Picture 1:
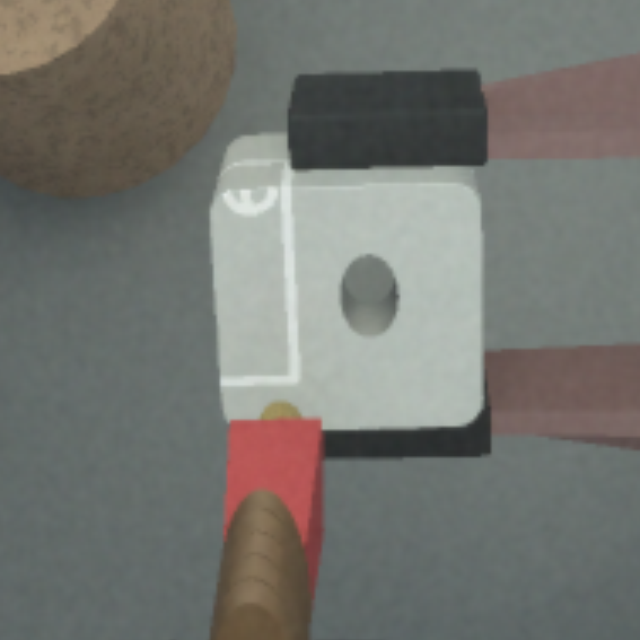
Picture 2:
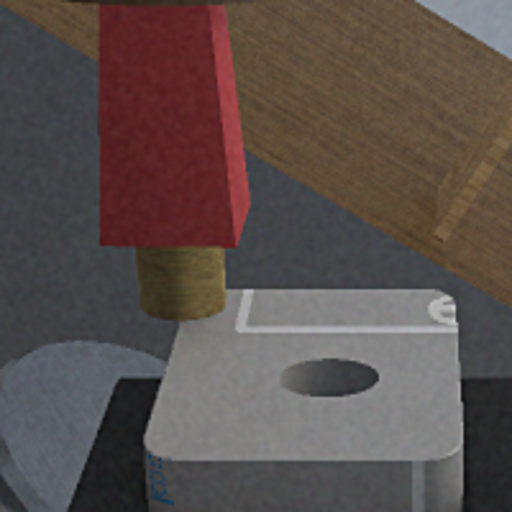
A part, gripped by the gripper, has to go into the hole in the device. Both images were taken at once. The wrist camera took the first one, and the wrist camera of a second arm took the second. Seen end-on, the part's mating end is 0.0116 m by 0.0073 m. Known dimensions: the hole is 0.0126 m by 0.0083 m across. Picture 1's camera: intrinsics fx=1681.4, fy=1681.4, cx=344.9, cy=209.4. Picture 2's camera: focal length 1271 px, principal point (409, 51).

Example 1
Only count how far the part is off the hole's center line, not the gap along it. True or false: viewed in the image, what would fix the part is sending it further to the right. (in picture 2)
True

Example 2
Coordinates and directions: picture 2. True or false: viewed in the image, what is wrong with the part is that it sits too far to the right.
False

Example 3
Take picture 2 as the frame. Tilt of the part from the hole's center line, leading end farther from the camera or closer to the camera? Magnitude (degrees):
0°

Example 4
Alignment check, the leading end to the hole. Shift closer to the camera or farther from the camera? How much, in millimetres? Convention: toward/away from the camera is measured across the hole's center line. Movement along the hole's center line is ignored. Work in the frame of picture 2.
16.0 mm closer

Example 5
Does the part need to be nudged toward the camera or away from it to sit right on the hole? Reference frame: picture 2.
Toward it

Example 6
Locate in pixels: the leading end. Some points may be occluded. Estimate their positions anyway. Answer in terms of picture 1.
(281, 435)

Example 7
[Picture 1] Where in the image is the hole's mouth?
(369, 296)

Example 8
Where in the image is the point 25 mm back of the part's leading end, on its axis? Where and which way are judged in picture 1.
(273, 522)

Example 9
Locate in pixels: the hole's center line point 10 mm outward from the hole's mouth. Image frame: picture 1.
(369, 323)

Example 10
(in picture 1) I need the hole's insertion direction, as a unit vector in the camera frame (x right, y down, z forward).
[0.01, -0.32, 0.95]

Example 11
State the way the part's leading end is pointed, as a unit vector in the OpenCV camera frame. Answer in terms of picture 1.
[0.01, -0.32, 0.95]

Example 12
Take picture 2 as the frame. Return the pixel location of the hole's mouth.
(328, 377)

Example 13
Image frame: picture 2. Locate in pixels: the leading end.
(183, 306)

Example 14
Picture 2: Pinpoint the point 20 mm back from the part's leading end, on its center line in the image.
(174, 171)

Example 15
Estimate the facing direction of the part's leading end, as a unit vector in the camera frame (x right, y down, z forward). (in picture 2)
[0.00, 0.94, 0.34]

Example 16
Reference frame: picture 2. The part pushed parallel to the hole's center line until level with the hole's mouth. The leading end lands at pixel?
(184, 320)

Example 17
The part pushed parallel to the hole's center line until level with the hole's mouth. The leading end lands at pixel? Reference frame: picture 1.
(282, 428)

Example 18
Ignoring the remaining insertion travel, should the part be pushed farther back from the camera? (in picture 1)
No.
